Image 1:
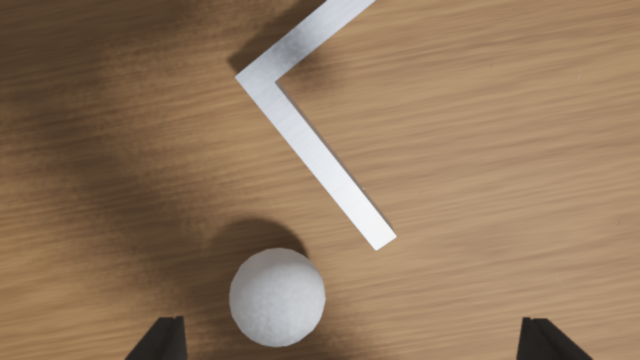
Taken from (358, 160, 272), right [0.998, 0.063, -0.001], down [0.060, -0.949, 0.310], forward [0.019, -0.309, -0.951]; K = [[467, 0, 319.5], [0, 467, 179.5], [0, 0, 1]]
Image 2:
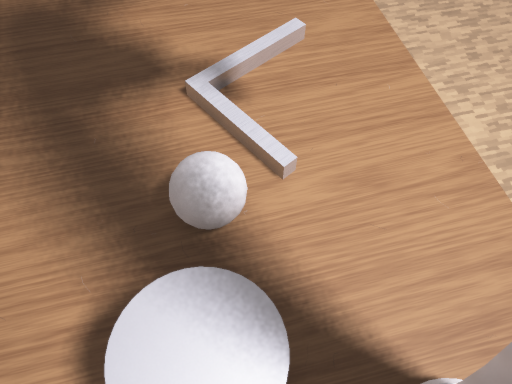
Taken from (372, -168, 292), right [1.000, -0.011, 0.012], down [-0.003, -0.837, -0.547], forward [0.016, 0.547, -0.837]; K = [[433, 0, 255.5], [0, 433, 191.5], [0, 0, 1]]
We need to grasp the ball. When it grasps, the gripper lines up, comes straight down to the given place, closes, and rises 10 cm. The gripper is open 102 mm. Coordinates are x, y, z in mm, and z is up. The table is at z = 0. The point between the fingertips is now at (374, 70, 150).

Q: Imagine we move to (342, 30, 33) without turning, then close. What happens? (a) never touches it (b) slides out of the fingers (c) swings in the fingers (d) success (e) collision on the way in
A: b

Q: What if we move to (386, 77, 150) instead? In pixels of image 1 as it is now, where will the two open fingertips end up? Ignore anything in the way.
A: (225, 321) and (562, 322)

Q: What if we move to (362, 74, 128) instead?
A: (169, 286) and (461, 286)
